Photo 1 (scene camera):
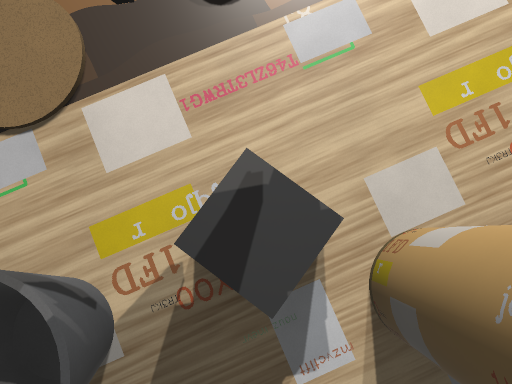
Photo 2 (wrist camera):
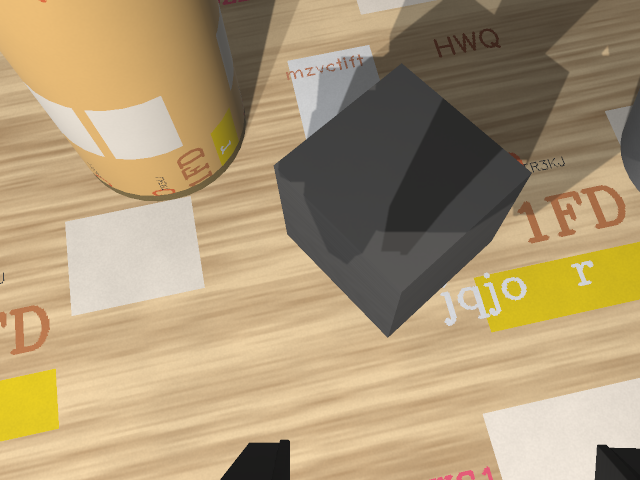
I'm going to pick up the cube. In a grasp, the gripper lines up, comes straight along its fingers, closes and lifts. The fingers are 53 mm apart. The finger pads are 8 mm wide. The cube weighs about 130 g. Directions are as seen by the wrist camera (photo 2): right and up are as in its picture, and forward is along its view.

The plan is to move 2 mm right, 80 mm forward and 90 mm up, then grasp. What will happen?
The fingers miss it, and close on air.
